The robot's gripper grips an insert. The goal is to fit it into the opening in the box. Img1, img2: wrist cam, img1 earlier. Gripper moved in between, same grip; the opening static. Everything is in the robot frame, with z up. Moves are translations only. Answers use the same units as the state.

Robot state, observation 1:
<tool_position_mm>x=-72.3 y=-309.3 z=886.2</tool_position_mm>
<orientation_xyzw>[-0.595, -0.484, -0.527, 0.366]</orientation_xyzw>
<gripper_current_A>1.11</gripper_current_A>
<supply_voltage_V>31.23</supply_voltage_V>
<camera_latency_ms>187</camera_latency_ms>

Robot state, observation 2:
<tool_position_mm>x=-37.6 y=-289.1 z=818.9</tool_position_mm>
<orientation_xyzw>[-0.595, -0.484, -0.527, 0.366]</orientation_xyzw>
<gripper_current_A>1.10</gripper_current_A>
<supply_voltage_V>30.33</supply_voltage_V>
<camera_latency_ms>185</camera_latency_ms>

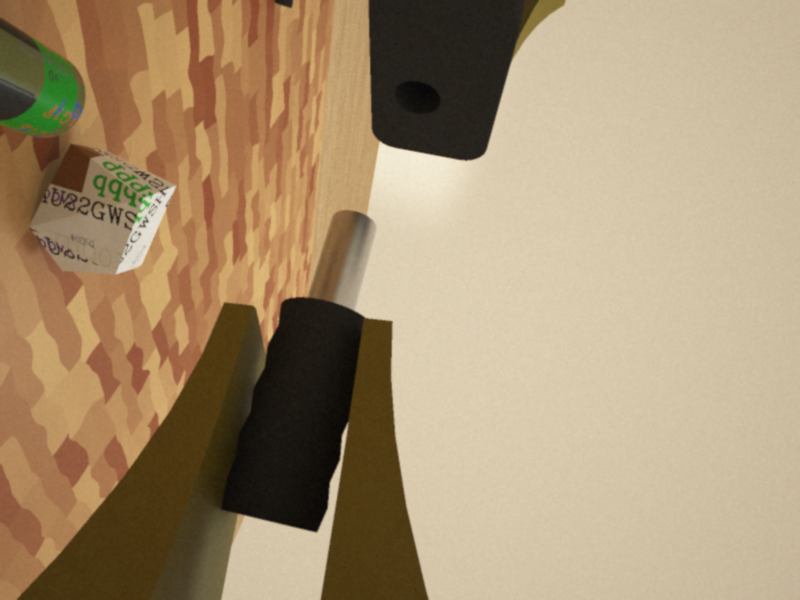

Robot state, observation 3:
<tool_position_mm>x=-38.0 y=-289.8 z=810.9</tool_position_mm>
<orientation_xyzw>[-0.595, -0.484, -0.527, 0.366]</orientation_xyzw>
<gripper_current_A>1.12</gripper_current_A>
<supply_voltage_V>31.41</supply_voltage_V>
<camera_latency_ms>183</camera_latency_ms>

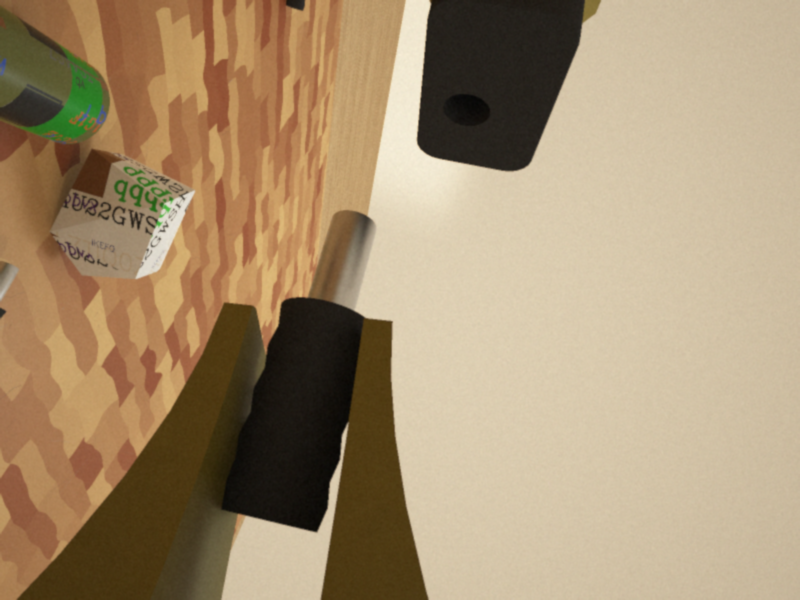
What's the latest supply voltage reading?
31.41 V
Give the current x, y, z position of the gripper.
x=-38.0 y=-289.8 z=810.9
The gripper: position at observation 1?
x=-72.3 y=-309.3 z=886.2
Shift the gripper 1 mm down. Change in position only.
x=0.0 y=0.0 z=-1.0
